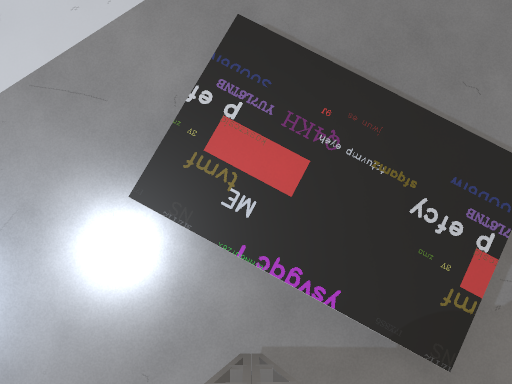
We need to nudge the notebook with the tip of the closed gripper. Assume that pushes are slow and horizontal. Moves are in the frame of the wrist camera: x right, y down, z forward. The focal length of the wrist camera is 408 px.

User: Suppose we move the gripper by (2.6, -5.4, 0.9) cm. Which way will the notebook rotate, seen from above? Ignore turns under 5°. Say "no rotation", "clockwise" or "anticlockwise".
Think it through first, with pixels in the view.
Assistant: The push goes from (251, 360) to (317, 214).
In the view, it goes mostly up.
The center of mass is at (334, 184).
The push's line passes through the center of mass.
Pushing up, through the center of mass, slides it with almost no turn.
Answer: no rotation
